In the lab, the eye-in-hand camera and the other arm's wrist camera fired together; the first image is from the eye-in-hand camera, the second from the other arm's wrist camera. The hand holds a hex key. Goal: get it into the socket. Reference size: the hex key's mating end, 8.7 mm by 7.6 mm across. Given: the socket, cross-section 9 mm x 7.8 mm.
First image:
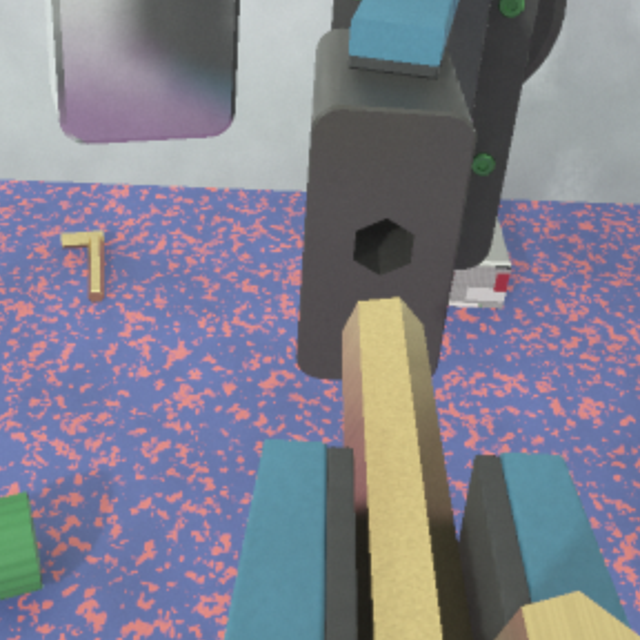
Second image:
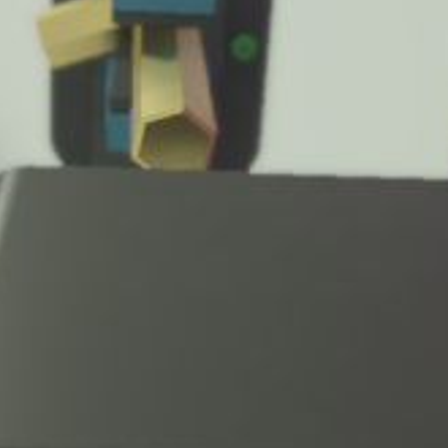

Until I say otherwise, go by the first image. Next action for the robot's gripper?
Roll the hex key 19 deg counterclockwise, as seen from its back end. Shift the hex key 1 mm right and 5 mm farther from the camera. Then guide it straight in.
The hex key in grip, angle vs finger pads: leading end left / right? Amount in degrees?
0 deg
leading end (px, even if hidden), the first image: (382, 326)
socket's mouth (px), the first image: (383, 247)
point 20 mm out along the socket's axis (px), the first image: (391, 337)
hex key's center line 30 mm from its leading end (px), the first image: (401, 547)
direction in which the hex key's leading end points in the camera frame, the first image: [0.03, -0.50, 0.87]
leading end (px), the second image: (173, 146)
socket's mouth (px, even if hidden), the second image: (234, 295)
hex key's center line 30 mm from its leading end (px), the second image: (166, 51)
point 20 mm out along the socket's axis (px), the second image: (221, 183)
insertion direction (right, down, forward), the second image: [-0.03, 0.35, -0.94]
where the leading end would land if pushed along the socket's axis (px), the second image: (175, 274)
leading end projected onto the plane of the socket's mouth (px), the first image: (373, 216)
